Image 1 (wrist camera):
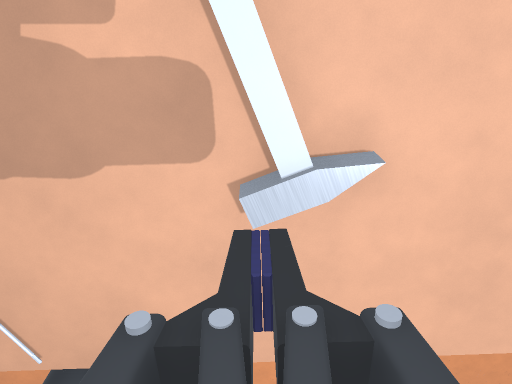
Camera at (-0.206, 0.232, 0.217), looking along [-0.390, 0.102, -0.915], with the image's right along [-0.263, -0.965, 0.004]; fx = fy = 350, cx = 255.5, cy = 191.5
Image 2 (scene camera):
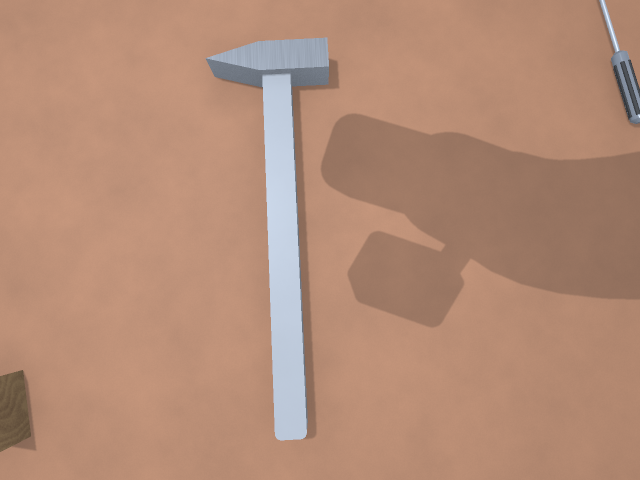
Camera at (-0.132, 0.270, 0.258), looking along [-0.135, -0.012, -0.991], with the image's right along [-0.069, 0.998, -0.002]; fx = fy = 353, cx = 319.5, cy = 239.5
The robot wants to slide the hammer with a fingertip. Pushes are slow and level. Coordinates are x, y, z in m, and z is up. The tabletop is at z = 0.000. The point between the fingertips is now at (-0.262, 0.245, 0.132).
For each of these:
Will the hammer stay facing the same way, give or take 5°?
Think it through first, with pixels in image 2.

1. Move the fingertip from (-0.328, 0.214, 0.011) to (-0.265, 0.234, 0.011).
Center of mass: (281, 91)
Path: (265, 27) to (285, 105)
The line of the push goes through the center of mass.
That leaves almost no lever to turn it.
Answer: Yes
